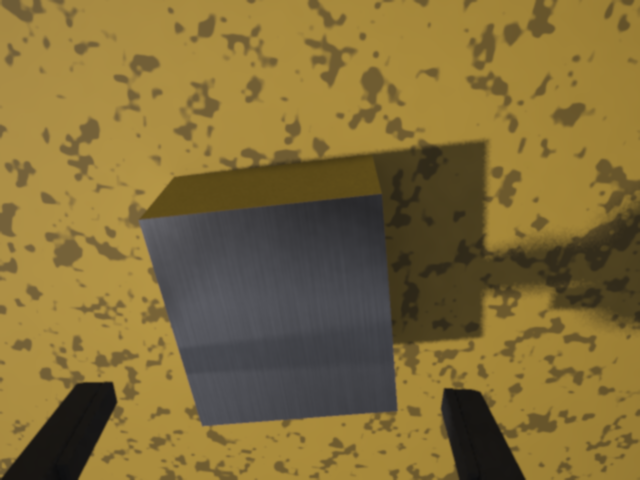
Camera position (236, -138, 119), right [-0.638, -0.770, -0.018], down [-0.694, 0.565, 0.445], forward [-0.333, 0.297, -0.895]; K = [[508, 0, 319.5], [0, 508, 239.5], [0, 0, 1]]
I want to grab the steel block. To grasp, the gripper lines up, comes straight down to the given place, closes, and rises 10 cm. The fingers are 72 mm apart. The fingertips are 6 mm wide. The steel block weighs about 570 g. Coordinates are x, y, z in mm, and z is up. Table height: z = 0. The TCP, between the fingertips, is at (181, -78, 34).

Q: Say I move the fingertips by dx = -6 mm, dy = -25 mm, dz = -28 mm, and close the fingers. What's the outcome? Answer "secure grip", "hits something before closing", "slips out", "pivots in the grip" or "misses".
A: hits something before closing

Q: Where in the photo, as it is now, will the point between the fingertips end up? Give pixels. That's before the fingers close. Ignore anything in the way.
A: (375, 286)

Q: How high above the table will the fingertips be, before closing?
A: 6 mm
